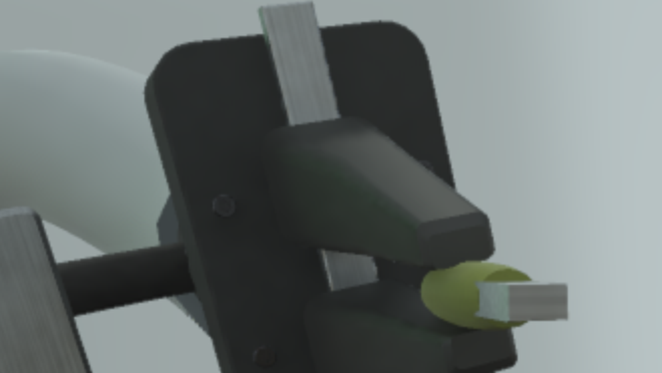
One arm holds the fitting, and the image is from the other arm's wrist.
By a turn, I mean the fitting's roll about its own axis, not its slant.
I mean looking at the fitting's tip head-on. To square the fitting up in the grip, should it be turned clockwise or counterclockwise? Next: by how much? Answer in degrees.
counterclockwise, 11°
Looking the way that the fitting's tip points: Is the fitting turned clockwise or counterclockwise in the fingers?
counterclockwise
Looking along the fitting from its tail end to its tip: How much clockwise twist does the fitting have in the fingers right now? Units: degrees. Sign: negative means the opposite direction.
-11
